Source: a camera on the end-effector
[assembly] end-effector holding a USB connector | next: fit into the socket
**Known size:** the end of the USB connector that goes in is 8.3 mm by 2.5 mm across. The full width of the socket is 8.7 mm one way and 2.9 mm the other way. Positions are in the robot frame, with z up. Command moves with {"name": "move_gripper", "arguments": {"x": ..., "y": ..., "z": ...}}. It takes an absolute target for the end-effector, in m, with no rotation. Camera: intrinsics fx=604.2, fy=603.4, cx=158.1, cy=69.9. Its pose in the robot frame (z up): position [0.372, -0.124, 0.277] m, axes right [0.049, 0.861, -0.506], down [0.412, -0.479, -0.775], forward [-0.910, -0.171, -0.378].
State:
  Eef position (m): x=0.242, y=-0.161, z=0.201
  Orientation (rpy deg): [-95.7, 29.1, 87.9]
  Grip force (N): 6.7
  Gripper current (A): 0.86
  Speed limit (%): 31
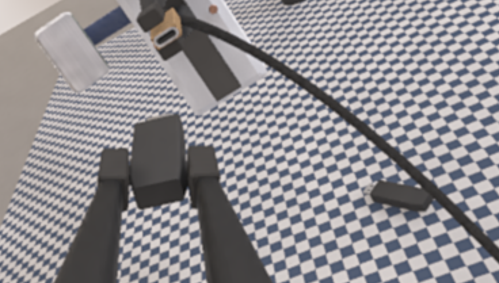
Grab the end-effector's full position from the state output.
x=0.242, y=-0.161, z=0.201
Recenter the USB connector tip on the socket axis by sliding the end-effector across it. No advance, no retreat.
{"name": "move_gripper", "arguments": {"x": 0.241, "y": -0.154, "z": 0.207}}
